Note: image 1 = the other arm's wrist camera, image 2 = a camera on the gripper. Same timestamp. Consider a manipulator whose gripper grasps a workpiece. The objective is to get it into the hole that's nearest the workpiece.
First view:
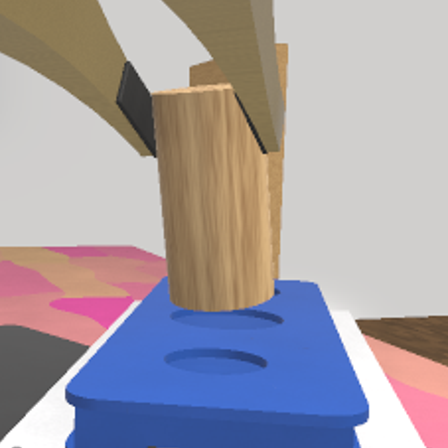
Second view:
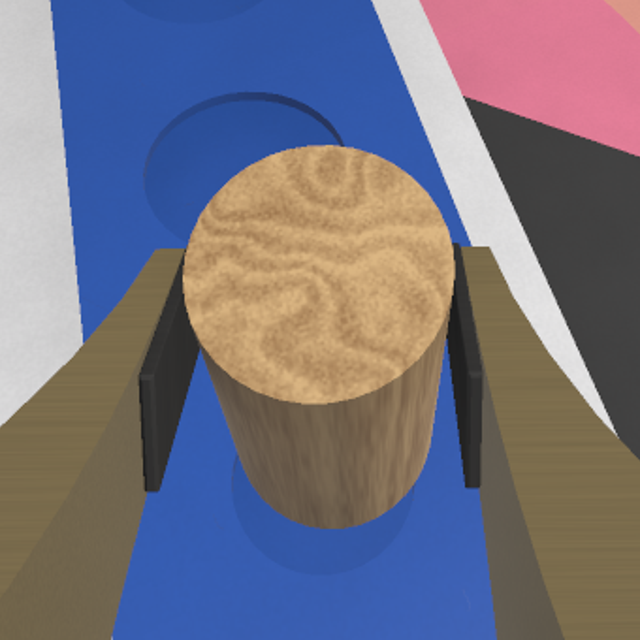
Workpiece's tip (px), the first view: (221, 294)
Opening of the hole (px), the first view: (215, 360)
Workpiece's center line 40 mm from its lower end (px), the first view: (209, 129)
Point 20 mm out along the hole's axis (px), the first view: (217, 280)
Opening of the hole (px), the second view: (323, 476)
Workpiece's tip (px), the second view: (334, 421)
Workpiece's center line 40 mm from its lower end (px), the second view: (323, 303)
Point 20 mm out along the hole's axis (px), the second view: (326, 408)
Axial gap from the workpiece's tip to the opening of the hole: 16.6 mm
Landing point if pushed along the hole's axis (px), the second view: (331, 476)
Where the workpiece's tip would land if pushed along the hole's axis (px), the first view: (219, 361)

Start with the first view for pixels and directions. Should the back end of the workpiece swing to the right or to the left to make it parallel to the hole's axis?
Right

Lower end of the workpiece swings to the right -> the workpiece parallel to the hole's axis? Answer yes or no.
No

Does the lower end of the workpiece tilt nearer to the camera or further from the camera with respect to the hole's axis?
Further

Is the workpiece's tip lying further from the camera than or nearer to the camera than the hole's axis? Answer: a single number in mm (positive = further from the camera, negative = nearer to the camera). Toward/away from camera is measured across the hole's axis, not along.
-0.4

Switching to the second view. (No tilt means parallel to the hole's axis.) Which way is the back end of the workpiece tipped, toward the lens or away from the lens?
Toward the lens

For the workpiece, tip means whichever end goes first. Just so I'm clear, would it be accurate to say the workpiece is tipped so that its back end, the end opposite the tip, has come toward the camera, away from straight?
Yes
